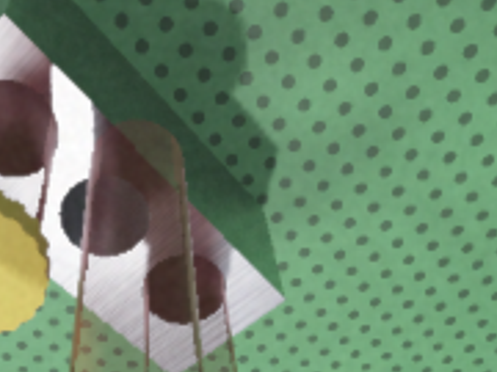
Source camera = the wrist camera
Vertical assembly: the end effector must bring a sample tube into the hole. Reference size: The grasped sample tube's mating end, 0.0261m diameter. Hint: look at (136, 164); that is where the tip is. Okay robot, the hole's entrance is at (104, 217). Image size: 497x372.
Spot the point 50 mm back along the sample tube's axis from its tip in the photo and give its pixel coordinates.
(136, 264)

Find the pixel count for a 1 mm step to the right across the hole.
3.4

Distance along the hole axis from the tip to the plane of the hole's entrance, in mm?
1.2 mm

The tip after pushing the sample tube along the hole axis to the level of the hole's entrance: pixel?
(136, 162)

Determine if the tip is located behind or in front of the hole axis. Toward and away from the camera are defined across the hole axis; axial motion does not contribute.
in front

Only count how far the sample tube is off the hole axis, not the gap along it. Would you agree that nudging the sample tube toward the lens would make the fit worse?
Yes
